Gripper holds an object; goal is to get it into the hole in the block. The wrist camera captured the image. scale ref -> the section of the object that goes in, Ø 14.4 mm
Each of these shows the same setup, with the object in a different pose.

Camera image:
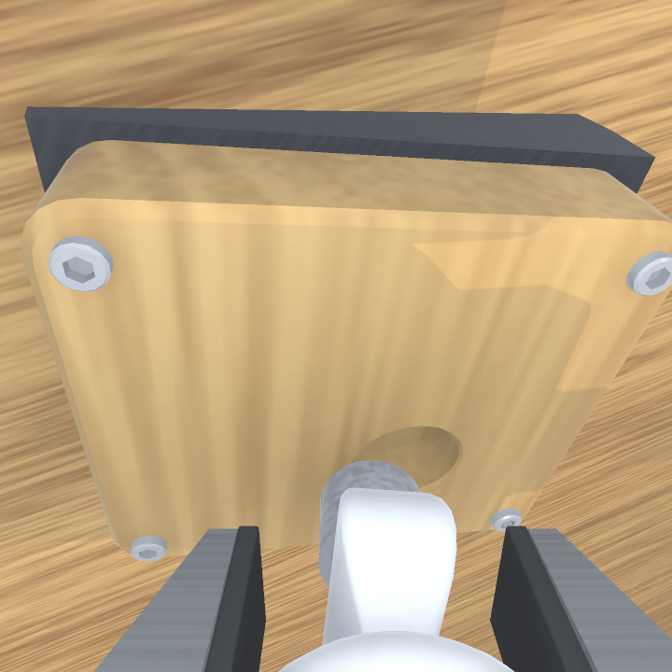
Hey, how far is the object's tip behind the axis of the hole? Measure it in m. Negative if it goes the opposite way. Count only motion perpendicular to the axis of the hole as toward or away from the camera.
+0.0027

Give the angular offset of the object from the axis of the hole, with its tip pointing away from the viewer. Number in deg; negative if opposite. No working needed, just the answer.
+18
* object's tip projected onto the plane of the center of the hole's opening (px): (367, 484)

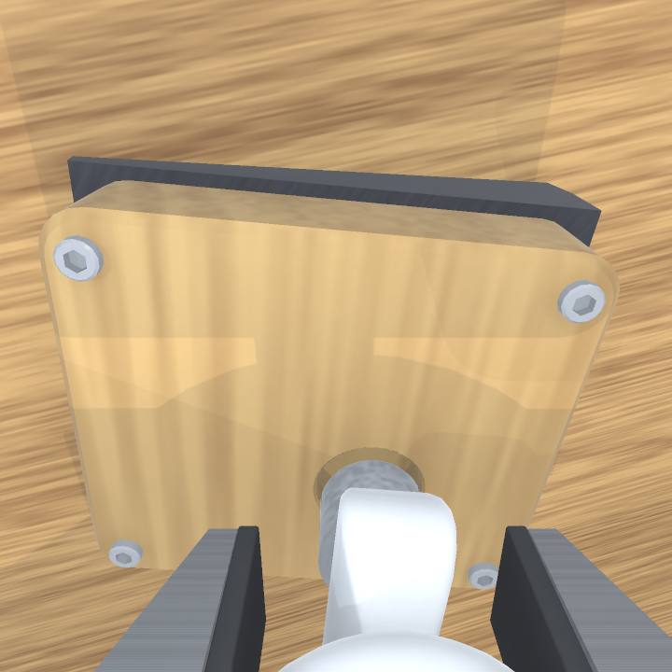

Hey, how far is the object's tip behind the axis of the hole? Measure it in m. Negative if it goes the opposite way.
-0.0005

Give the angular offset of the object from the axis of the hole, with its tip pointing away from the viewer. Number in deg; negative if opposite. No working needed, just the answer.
+5
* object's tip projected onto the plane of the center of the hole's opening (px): (369, 487)

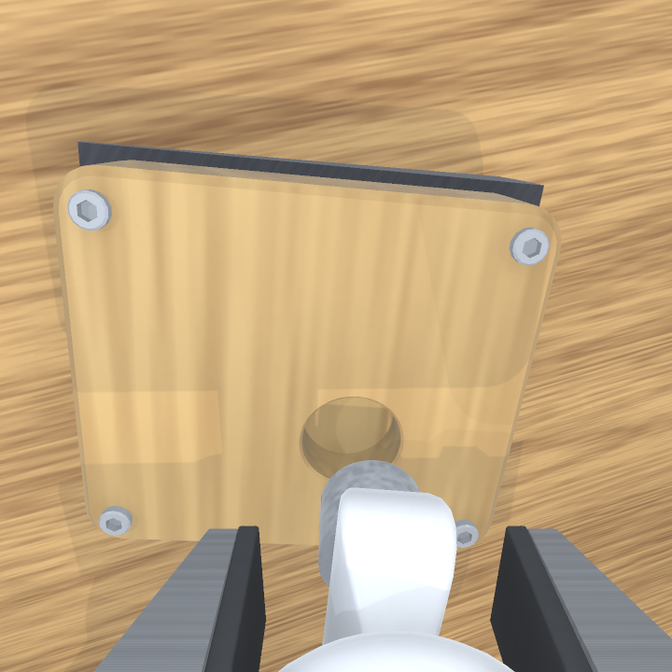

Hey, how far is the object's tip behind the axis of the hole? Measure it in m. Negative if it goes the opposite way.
+0.0038

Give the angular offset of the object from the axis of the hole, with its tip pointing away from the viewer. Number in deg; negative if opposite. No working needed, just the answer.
-1
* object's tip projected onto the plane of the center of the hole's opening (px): (364, 460)

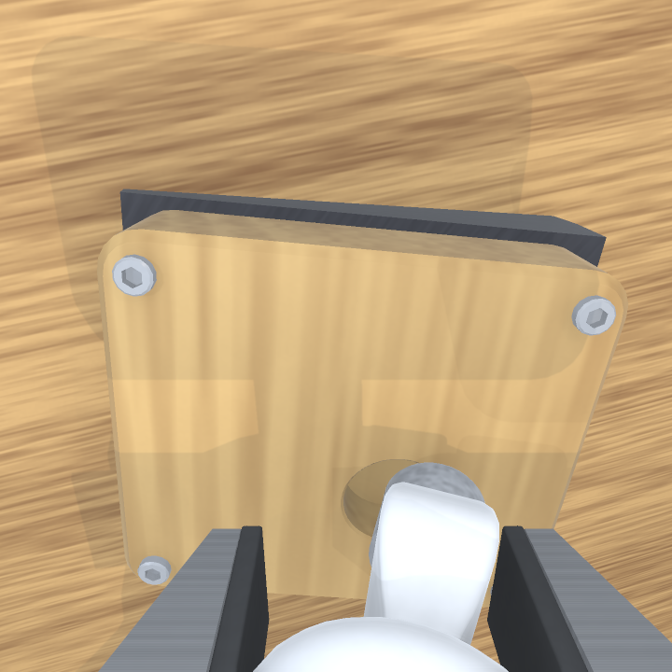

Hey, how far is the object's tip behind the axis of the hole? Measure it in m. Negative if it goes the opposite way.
-0.0025

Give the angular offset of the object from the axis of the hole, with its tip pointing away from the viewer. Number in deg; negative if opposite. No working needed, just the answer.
+4
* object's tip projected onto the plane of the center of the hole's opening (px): (429, 484)

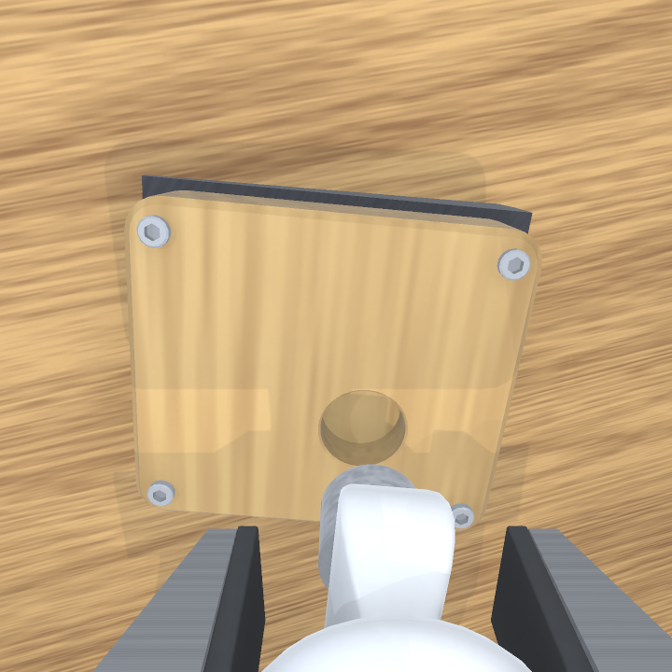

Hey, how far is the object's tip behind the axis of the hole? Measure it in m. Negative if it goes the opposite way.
-0.0002

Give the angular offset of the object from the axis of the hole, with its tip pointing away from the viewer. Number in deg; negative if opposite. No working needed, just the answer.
0
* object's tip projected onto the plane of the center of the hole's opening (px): (362, 429)

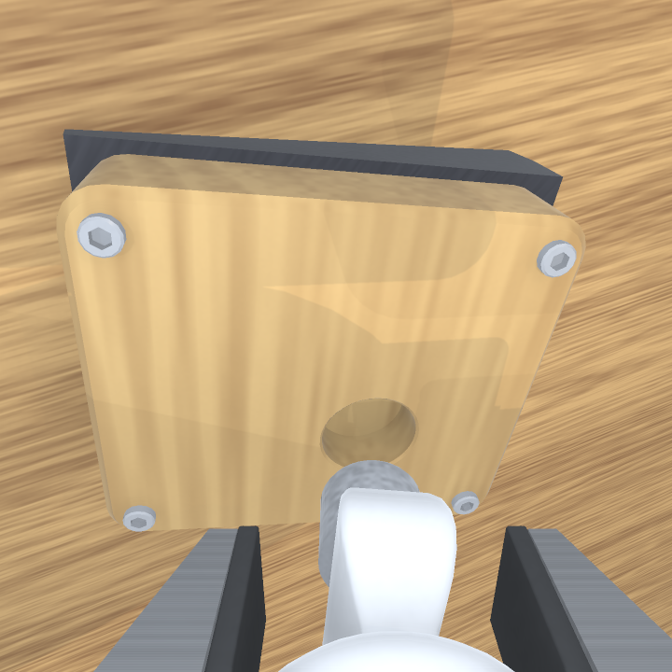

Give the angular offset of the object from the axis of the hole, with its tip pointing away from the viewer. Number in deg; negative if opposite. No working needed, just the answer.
+11
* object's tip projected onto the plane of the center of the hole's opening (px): (355, 439)

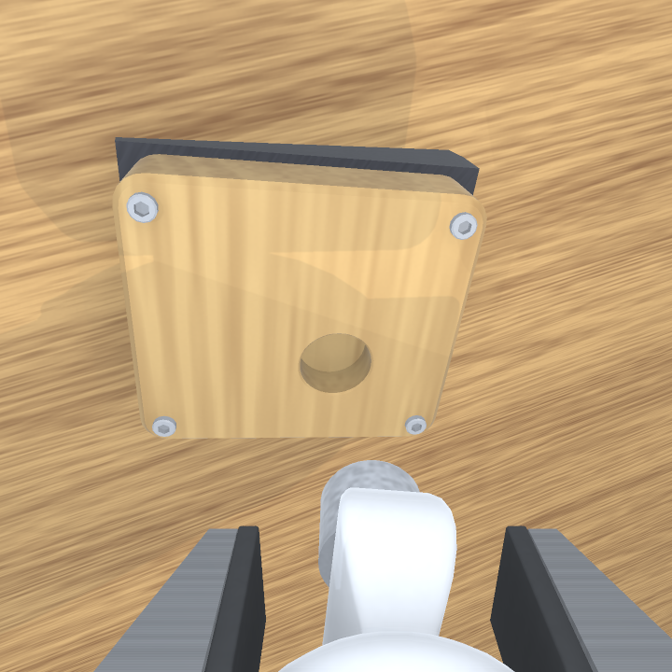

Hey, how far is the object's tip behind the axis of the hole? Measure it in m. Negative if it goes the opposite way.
-0.0058

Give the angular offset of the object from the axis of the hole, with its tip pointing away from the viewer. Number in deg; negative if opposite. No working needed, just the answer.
+10
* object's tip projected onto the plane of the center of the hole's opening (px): (335, 343)
